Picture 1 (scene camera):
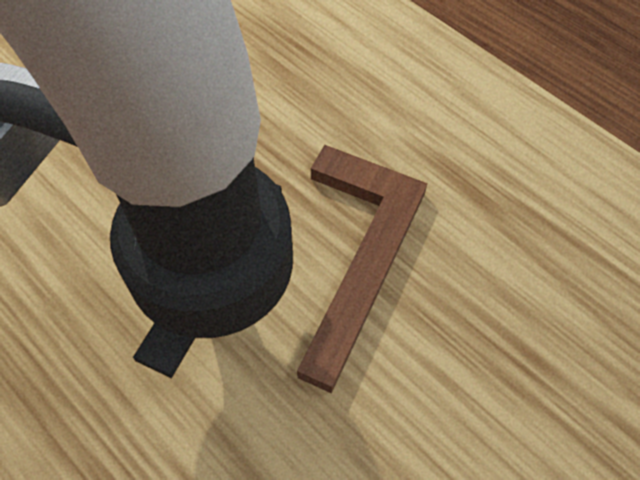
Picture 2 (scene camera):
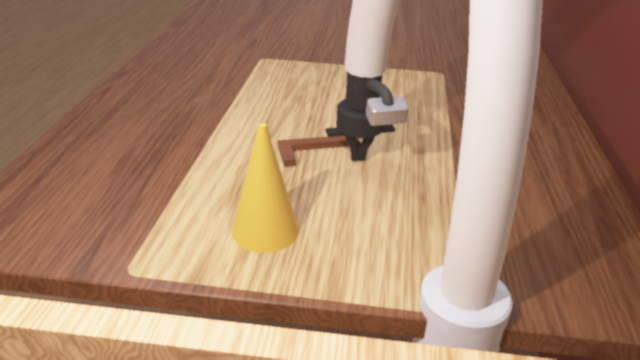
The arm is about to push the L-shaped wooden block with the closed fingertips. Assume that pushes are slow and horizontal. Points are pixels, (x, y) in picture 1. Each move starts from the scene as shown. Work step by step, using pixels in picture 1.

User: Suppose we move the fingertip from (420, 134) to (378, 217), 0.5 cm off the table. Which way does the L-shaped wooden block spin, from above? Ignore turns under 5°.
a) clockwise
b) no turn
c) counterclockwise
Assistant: Center of mass: (362, 247)
The line of the push goes through the center of mass.
That leaves almost no lever to turn it.
Answer: b

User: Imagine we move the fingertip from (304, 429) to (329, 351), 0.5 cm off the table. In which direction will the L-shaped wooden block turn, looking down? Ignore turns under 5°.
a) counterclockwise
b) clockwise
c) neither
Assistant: Center of mass: (362, 247)
The line of the push goes through the center of mass.
That leaves almost no lever to turn it.
Answer: c

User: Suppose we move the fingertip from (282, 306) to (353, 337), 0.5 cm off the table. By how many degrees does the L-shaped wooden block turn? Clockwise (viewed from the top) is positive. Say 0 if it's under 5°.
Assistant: Center of mass: (362, 247)
Looking along the push, its line passes 4.6 cm right of the center of mass.
Pushing on the right turns it counterclockwise.
Answer: -16

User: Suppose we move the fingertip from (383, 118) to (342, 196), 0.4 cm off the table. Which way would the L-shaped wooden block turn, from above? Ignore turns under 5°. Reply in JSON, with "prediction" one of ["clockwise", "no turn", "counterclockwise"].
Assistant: Center of mass: (362, 247)
Looking along the push, its line passes 2.3 cm right of the center of mass.
Pushing on the right turns it counterclockwise.
Answer: {"prediction": "counterclockwise"}

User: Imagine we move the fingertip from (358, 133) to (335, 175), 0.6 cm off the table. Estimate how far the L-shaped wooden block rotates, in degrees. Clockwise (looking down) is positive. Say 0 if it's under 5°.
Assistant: Center of mass: (362, 247)
Looking along the push, its line passes 3.0 cm right of the center of mass.
Pushing on the right turns it counterclockwise.
Answer: -10

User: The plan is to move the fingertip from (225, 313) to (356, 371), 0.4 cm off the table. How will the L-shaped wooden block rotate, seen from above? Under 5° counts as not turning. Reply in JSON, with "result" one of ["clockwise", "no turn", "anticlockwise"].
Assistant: Center of mass: (362, 247)
Looking along the push, its line passes 6.1 cm right of the center of mass.
Pushing on the right turns it counterclockwise.
Answer: {"result": "anticlockwise"}
